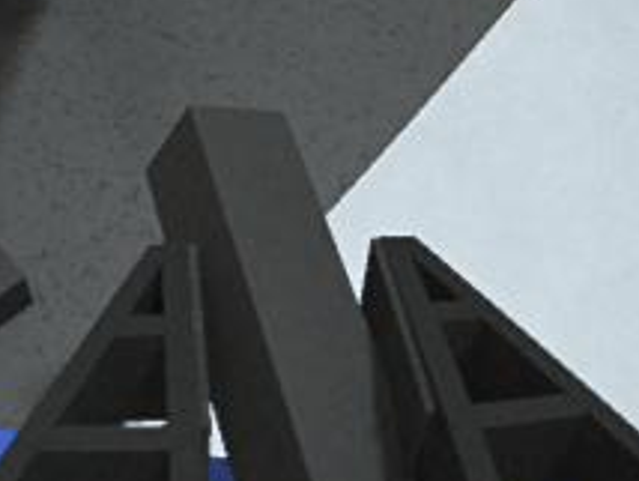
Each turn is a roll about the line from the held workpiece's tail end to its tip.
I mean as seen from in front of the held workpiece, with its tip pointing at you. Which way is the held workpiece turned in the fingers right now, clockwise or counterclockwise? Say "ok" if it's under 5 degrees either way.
Counterclockwise
